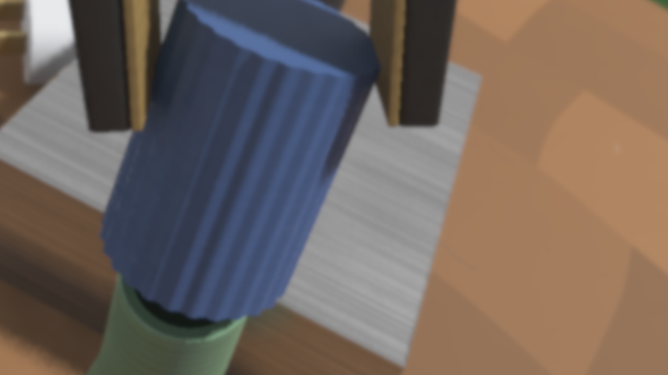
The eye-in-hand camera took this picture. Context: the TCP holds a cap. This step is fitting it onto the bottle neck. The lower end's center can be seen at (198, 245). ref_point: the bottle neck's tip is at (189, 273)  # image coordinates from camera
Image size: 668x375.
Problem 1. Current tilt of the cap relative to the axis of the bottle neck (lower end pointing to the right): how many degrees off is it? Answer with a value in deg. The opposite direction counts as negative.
-4
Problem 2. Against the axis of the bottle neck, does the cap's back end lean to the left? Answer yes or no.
No
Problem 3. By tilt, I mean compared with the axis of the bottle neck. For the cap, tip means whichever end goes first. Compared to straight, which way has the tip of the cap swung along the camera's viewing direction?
Toward the camera
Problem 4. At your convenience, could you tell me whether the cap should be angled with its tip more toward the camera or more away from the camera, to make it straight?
Away
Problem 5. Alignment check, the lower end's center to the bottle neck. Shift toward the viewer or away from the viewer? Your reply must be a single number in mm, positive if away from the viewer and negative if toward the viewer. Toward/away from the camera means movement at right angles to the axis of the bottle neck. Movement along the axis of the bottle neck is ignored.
-1.2
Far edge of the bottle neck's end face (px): (206, 217)
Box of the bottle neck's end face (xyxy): [118, 214, 256, 341]
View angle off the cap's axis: 54°
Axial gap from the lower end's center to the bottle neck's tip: 3.6 mm
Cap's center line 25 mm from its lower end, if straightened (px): (247, 82)
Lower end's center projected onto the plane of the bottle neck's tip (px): (192, 264)
